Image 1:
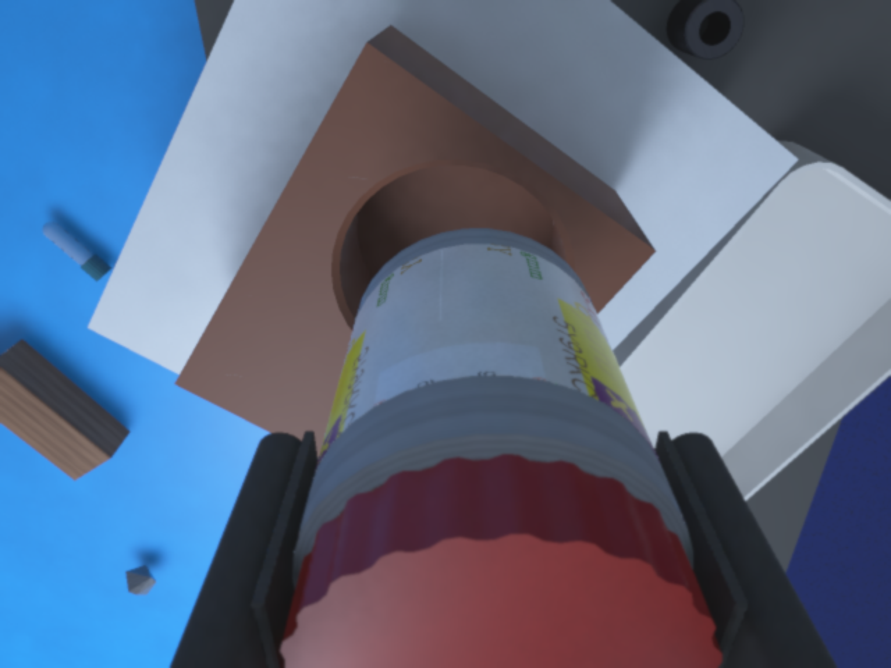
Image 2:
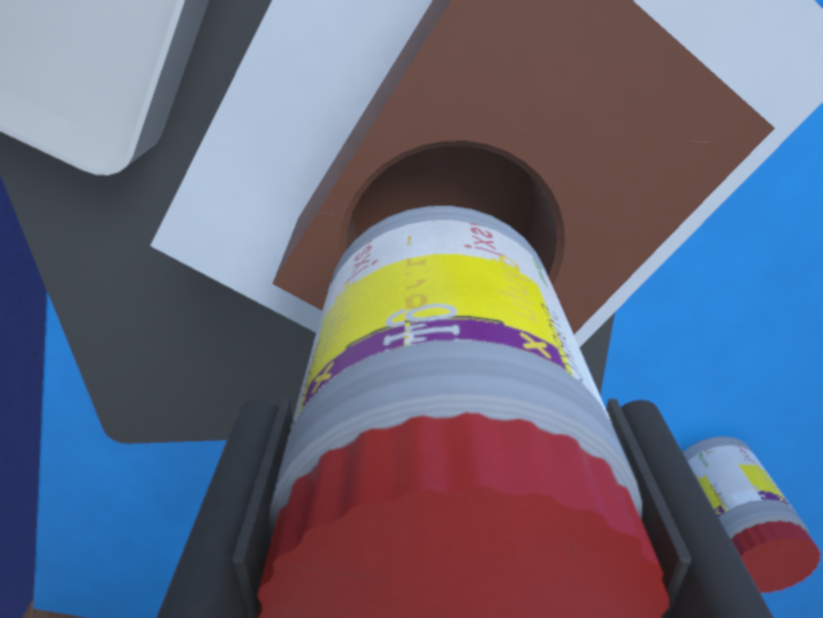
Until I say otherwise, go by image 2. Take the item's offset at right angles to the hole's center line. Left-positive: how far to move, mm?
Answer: -5.9 mm

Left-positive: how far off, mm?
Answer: 5.9 mm
